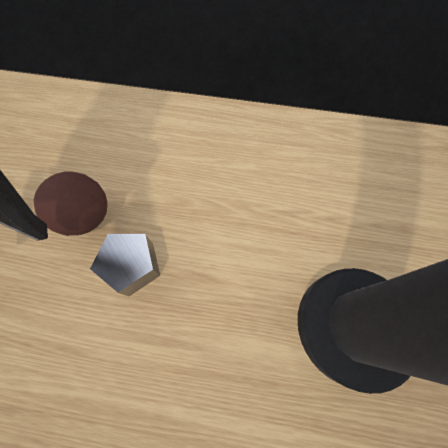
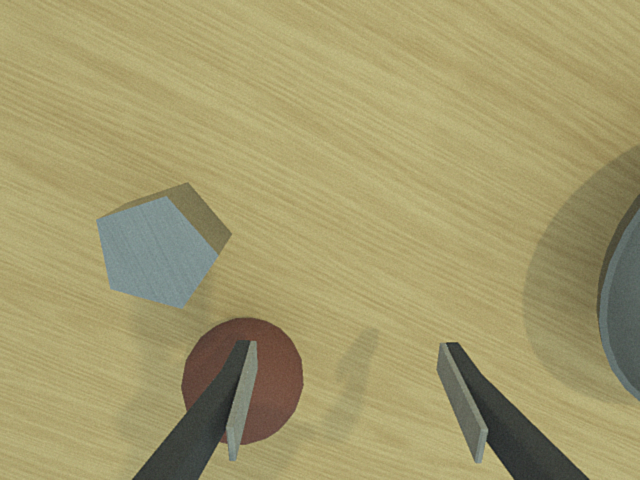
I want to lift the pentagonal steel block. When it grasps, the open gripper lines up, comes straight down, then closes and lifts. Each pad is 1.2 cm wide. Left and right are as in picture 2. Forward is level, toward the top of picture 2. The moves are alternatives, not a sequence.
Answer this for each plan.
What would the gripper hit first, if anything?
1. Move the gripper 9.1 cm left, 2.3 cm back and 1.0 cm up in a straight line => Nothing
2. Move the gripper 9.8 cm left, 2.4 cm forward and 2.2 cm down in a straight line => Nothing
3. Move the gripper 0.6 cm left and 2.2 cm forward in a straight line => Nothing
